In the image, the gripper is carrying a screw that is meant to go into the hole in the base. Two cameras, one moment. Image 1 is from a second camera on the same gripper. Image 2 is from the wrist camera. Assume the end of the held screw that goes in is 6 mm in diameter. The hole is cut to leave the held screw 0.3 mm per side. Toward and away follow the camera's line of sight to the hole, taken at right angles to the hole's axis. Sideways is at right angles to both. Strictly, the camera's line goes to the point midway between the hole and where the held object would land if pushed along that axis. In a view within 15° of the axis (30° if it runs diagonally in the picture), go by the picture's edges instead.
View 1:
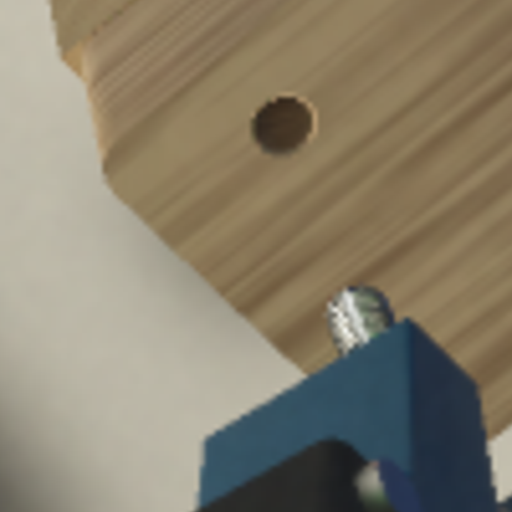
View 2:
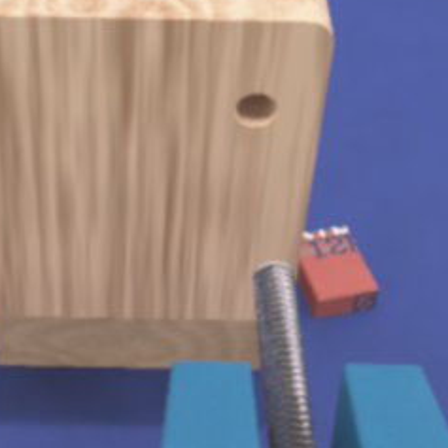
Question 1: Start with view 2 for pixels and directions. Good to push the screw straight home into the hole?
Yes. It's lined up and straight, so slide it straight in.
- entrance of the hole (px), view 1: (284, 125)
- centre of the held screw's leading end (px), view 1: (357, 311)
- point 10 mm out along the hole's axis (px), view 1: (302, 171)
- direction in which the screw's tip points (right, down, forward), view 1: [-0.13, -0.40, 0.91]
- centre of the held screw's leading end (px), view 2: (273, 274)
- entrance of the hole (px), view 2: (256, 110)
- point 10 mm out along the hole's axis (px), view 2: (260, 151)
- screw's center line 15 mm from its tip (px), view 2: (282, 359)
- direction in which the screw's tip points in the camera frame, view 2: [0.01, -0.65, 0.76]
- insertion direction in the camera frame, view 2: [0.01, -0.65, 0.76]
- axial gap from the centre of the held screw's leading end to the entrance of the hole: 36 mm
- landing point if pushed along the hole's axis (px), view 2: (255, 110)
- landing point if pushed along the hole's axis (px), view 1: (284, 126)
